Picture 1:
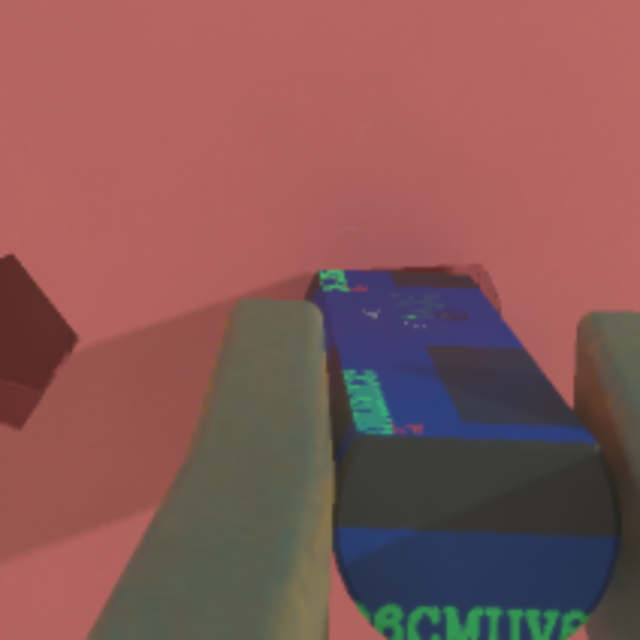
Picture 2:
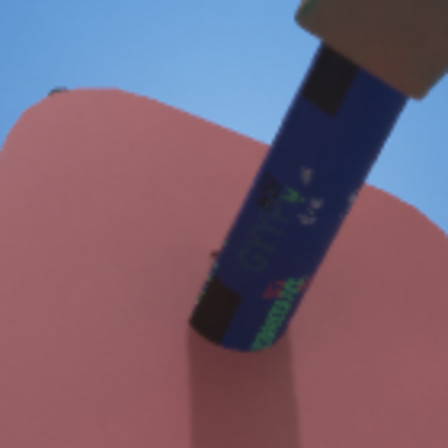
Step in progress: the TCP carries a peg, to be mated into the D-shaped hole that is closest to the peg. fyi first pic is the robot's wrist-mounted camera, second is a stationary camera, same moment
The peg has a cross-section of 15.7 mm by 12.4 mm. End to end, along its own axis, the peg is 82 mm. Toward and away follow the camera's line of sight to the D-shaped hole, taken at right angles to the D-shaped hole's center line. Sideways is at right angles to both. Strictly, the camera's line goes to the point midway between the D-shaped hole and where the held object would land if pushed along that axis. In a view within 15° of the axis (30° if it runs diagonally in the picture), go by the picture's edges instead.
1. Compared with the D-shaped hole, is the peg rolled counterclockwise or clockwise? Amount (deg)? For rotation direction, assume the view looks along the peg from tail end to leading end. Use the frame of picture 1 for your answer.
Clockwise, 5°
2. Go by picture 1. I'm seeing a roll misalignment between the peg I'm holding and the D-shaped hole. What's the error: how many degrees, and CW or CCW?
5° CW
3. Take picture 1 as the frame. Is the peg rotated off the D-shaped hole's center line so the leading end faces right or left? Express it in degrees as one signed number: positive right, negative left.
0
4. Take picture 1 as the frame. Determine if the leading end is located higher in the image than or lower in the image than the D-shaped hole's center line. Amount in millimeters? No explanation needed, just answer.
0.0 mm
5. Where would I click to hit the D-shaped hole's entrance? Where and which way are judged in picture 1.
(407, 323)
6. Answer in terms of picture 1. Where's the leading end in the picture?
(392, 324)
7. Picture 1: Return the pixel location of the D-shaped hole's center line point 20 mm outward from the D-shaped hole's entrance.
(422, 357)
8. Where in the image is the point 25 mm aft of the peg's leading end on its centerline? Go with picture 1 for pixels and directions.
(410, 367)
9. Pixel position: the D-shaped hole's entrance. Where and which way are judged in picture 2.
(233, 299)
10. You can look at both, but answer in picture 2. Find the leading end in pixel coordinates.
(231, 305)
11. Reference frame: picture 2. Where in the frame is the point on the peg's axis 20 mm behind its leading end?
(280, 209)
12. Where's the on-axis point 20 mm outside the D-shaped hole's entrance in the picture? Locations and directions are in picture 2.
(282, 203)
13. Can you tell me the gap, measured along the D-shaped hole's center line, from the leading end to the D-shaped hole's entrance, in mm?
0.2 mm
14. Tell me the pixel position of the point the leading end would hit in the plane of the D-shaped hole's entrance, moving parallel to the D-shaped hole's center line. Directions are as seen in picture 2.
(231, 306)
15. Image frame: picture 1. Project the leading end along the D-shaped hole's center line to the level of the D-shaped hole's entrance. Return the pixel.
(392, 324)
